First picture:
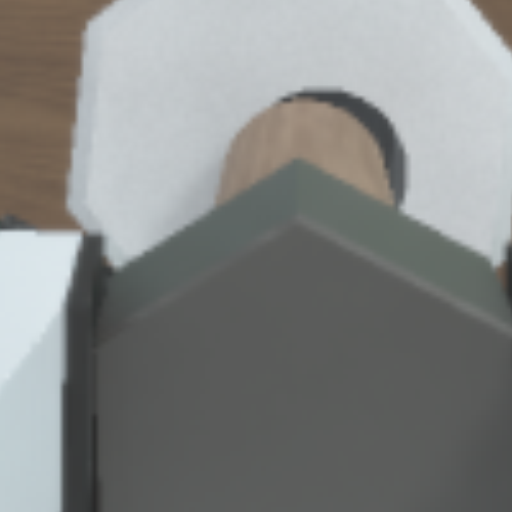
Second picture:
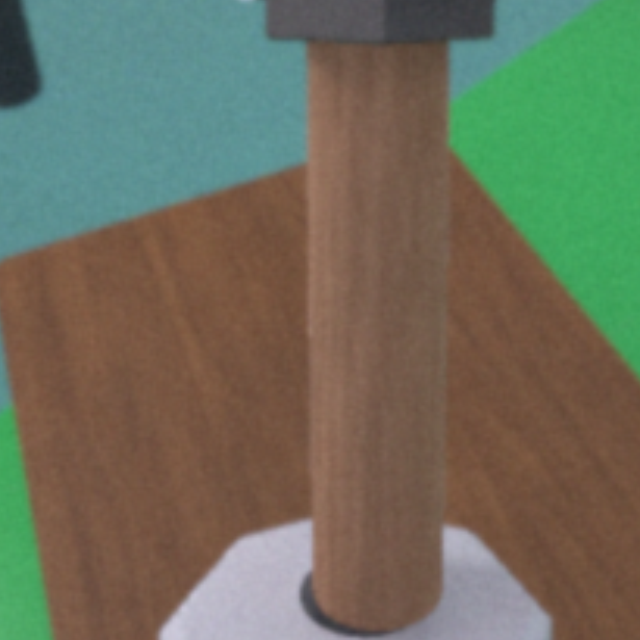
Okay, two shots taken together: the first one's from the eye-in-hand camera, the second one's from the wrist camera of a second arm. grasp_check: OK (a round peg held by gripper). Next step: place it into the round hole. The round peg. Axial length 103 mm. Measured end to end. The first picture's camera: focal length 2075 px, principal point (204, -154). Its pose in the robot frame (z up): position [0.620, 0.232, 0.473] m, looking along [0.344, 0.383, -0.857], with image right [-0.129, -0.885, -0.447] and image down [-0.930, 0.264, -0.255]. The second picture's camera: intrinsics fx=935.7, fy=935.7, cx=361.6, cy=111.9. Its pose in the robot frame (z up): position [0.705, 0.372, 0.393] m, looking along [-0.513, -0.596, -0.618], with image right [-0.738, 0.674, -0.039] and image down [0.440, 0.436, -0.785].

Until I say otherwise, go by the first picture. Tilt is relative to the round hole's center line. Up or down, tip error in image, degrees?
Up 2°
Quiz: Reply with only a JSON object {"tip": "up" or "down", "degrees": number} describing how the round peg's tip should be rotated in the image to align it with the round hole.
{"tip": "down", "degrees": 2}
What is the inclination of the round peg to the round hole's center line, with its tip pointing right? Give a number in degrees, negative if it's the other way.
0
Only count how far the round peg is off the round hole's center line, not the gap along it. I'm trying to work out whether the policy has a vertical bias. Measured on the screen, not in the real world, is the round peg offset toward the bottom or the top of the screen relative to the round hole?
Bottom
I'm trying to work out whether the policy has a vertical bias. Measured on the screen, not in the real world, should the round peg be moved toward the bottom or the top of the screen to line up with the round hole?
Top
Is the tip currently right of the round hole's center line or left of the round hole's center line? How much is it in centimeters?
0.22 cm left
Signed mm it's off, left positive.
2.2 mm
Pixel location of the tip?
(303, 182)
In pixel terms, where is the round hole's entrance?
(322, 173)
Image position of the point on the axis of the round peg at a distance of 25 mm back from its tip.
(304, 226)
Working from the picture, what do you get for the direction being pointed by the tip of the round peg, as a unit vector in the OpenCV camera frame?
[0.04, -0.02, 1.00]
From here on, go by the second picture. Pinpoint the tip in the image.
(377, 585)
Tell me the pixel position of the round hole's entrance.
(365, 590)
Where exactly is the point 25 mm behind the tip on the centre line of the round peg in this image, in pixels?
(377, 424)
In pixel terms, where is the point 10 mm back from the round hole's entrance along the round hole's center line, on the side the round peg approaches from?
(363, 528)
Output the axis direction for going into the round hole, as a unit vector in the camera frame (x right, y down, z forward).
[0.03, 0.99, 0.16]
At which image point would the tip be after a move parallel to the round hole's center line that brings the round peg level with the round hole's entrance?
(378, 597)
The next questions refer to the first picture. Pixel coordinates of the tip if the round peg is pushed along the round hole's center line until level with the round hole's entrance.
(303, 180)
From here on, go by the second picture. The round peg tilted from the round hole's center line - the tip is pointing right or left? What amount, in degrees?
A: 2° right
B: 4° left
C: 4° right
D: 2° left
D
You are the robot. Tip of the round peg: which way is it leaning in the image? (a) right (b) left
b
